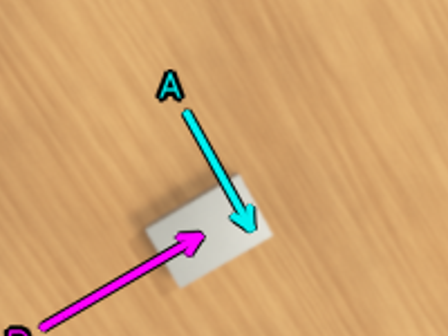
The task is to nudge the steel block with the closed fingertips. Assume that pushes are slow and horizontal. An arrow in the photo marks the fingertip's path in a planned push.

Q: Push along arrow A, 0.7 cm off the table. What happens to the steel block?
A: It slides, and turns clockwise by about 50° (seen from above).
